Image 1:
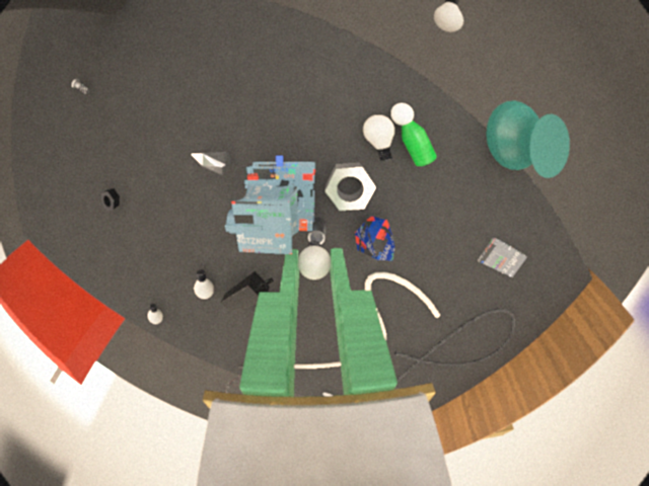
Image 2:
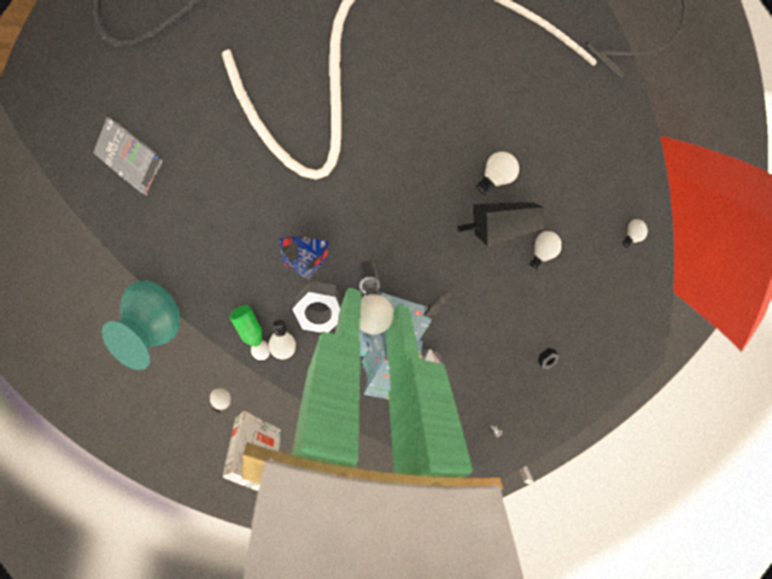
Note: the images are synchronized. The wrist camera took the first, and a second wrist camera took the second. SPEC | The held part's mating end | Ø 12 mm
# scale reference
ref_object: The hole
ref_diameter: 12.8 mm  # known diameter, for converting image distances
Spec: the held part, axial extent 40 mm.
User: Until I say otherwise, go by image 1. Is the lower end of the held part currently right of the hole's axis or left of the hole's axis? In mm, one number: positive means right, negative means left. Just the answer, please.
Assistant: -1
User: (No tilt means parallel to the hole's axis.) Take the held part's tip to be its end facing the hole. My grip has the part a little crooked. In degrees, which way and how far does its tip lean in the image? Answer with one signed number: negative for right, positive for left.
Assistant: 5°
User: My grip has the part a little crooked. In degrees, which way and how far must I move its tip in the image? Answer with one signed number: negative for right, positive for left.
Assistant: -5°
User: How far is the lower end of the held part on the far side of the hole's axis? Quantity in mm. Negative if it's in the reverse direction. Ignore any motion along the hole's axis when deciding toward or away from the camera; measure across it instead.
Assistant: 1
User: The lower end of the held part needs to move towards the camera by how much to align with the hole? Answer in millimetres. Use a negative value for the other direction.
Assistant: 1
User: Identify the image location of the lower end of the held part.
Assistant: (314, 245)
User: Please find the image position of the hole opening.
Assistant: (316, 237)
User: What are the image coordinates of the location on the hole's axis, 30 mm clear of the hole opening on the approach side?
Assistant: (314, 255)
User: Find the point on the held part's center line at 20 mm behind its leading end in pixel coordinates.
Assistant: (314, 257)
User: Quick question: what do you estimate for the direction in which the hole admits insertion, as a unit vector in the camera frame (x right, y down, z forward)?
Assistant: [0.04, -0.51, 0.86]
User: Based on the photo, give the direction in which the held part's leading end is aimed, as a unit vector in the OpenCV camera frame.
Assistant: [-0.05, -0.50, 0.87]
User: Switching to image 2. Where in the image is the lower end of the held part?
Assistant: (373, 293)
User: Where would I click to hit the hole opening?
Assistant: (369, 285)
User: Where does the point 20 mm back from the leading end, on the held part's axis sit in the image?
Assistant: (373, 308)
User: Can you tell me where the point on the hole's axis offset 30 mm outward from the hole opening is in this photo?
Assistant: (373, 307)
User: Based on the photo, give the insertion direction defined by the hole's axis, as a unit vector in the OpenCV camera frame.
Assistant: [-0.13, -0.51, 0.85]
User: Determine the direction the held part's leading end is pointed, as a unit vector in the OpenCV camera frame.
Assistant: [-0.05, -0.50, 0.87]
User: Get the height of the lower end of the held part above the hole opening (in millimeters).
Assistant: 12
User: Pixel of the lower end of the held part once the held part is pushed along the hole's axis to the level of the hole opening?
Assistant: (371, 285)
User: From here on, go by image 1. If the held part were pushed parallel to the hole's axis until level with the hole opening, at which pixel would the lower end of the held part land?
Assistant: (314, 238)
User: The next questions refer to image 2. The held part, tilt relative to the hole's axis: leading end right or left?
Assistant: Right
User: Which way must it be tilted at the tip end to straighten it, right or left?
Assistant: left
